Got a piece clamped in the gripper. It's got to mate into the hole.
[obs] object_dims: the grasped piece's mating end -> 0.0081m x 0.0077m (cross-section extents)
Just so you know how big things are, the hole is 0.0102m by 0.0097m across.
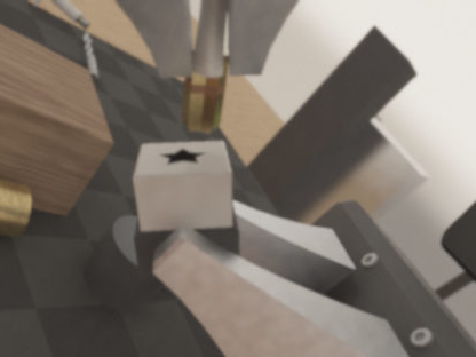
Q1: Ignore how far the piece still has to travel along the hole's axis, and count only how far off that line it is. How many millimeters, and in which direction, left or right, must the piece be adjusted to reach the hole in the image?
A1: 3.9 mm, left
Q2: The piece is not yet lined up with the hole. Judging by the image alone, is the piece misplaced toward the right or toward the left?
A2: Toward the right
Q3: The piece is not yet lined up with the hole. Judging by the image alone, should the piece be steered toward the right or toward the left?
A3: Toward the left
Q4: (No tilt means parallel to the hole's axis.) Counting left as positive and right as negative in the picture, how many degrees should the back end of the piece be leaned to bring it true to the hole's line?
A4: 9°
